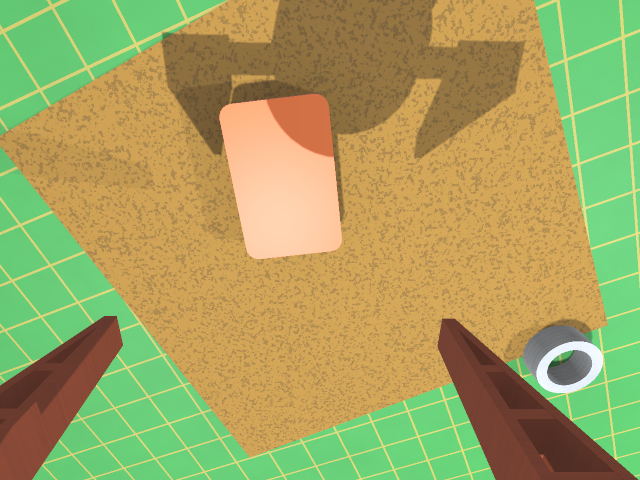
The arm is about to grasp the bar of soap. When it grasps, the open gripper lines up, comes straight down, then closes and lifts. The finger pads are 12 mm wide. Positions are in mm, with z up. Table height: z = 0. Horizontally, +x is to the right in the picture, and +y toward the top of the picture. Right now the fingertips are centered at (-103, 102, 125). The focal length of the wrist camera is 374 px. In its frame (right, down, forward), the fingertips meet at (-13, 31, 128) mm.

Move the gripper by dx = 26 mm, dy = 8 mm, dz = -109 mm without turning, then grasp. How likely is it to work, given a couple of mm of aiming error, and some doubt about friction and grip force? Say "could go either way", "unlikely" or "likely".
unlikely

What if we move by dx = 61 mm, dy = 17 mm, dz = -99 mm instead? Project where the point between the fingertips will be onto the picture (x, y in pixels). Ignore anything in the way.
(401, 201)

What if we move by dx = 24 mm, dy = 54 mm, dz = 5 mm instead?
(358, 178)
